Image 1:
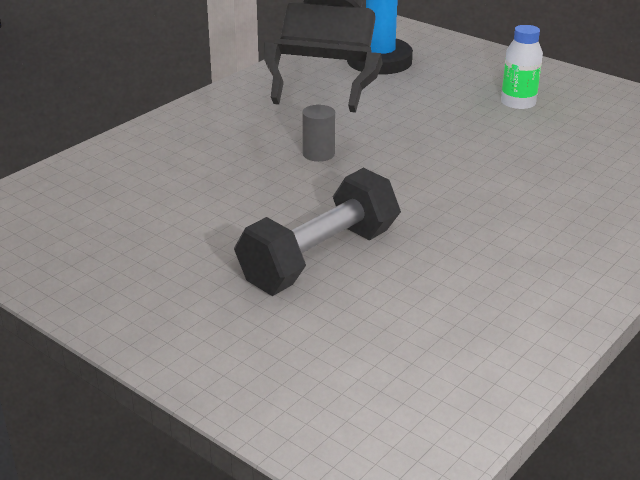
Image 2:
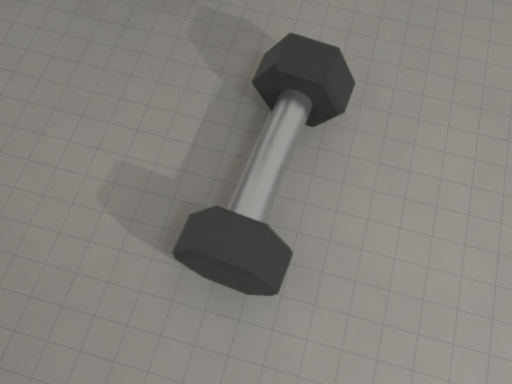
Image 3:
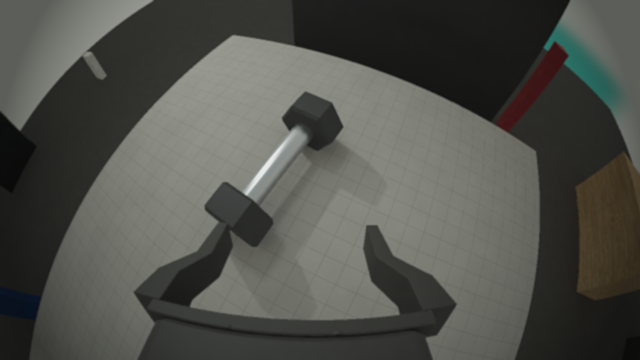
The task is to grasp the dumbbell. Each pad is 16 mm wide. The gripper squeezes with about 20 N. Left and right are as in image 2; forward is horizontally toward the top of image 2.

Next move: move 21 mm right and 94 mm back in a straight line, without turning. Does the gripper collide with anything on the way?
No.
